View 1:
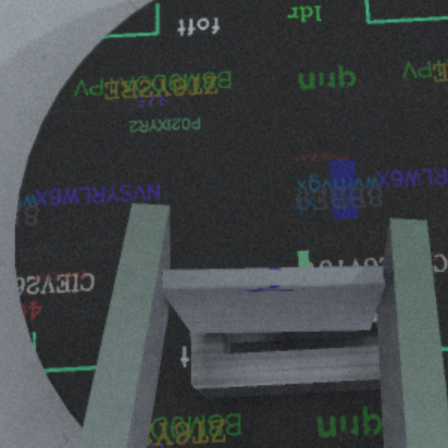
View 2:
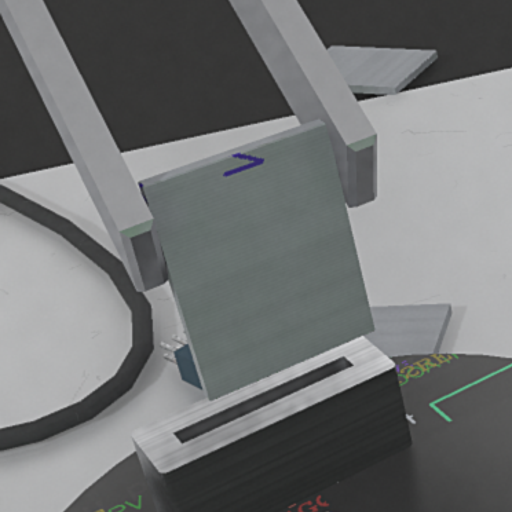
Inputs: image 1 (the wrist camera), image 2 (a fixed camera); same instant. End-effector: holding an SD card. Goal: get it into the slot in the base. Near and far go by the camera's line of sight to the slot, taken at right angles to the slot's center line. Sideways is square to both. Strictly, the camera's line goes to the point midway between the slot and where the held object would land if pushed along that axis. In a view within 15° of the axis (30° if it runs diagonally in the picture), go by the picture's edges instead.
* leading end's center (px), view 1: (280, 324)
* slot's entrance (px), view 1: (313, 337)
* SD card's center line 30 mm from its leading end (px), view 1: (273, 280)
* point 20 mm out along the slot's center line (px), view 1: (312, 312)
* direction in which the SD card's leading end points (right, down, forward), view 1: [0.02, 0.37, 0.93]
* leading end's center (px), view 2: (292, 362)
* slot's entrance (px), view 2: (266, 398)
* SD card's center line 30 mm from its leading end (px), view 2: (238, 165)
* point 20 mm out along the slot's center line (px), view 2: (231, 272)
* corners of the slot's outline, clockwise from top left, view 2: (172, 432), (343, 355), (354, 365), (182, 444)
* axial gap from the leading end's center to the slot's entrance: 4.4 mm
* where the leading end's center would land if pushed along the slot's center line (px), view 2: (299, 388)
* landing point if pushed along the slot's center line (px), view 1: (281, 329)

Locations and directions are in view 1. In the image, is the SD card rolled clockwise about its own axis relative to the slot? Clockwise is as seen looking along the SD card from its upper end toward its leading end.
yes

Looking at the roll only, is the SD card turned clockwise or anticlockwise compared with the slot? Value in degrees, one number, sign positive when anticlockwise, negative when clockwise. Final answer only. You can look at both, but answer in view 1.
-2

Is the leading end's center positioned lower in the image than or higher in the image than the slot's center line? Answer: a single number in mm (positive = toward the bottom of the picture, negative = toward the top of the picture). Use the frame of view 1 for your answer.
-1.1

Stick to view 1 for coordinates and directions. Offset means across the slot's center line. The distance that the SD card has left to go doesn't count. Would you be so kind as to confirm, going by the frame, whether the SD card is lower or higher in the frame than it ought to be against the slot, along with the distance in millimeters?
Higher, 1.1 mm

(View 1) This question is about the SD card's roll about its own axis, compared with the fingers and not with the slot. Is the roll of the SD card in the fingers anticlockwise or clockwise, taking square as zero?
anticlockwise

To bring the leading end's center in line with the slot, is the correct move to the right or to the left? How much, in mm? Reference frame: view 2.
left, 4.5 mm

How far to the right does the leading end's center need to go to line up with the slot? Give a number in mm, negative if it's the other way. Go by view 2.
-4.5
